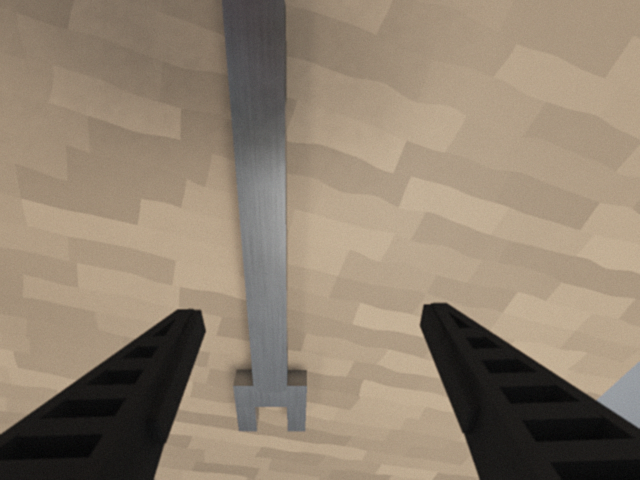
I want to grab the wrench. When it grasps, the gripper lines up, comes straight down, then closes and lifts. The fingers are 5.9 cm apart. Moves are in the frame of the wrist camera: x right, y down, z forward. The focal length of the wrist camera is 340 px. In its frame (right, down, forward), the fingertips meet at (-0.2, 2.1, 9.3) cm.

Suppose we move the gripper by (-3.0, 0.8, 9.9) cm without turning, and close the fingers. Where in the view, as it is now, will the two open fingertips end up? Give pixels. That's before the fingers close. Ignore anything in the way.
(211, 291) and (316, 289)

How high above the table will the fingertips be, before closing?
0.4 cm

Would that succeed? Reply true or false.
true

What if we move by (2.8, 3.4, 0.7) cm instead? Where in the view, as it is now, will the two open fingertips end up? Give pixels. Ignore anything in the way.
(307, 431) and (506, 424)

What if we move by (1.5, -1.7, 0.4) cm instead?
(260, 257) and (468, 253)

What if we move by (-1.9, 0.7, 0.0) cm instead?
(133, 346) and (350, 340)

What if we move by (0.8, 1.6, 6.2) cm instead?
(269, 323) and (399, 320)

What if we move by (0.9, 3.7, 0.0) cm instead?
(236, 457) and (452, 450)

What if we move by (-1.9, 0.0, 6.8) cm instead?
(213, 285) and (338, 282)

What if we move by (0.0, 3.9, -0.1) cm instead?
(202, 465) and (422, 457)
